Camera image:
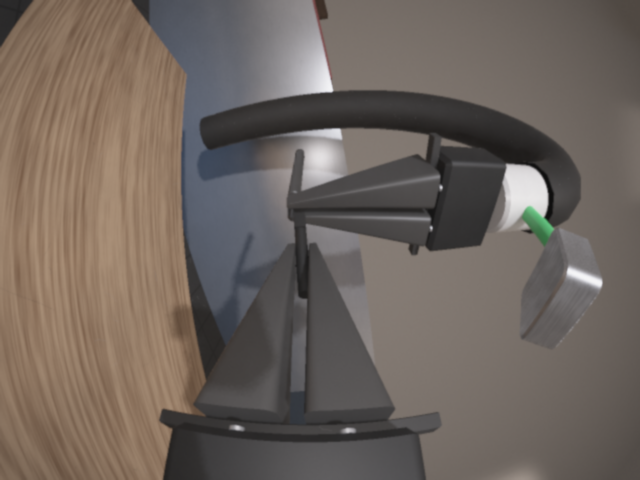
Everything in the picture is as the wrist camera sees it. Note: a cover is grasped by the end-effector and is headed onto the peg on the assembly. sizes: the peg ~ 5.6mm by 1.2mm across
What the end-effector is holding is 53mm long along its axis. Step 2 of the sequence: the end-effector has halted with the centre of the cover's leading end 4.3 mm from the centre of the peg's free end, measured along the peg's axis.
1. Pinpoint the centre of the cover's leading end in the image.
(299, 218)
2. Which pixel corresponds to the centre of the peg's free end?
(291, 217)
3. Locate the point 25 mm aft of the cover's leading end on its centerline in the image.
(301, 250)
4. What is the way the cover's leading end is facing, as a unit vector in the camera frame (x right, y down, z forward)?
[-0.10, -0.78, 0.61]
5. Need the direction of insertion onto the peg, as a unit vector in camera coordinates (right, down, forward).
[-0.01, -0.61, 0.79]
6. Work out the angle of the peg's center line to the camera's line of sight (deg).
33
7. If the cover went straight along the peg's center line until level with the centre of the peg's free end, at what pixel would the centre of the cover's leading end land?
(299, 214)
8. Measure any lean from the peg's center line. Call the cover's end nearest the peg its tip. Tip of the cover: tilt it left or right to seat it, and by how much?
Right by 7°
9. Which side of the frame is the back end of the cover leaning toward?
Right
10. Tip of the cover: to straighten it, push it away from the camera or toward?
Away
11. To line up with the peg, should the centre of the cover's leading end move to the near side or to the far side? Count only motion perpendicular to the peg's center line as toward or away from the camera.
Far side
